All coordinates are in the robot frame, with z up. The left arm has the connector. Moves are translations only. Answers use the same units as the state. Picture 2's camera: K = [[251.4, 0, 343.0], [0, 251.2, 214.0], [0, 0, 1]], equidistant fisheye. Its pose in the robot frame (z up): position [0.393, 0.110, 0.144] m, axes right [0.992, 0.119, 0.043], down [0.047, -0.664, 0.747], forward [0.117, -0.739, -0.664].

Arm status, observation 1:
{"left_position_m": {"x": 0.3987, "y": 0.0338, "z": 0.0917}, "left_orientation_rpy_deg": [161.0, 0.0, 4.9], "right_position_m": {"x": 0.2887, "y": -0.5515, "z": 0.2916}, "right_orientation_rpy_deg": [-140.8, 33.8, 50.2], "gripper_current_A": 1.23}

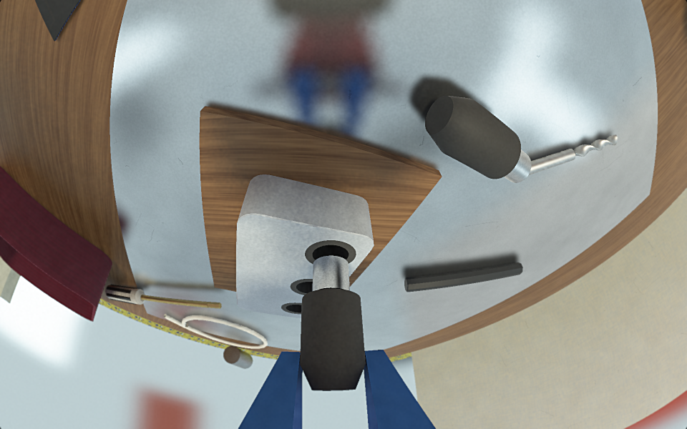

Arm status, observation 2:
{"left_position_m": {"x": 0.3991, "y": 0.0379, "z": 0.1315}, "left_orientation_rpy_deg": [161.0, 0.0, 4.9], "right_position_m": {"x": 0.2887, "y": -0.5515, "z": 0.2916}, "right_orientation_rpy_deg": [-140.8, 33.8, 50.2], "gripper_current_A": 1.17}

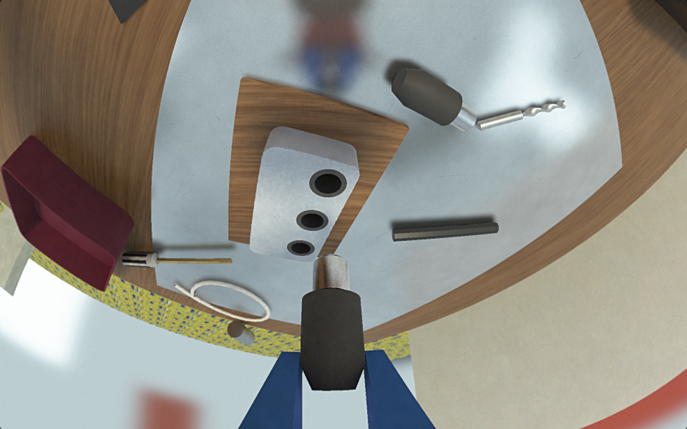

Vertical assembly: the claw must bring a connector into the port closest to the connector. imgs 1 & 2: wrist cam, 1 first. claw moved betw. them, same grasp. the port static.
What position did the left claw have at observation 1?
{"x": 0.3987, "y": 0.0338, "z": 0.0917}
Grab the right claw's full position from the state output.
{"x": 0.2887, "y": -0.5515, "z": 0.2916}
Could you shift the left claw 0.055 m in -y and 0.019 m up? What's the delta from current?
{"x": 0.0000, "y": -0.0550, "z": 0.0190}
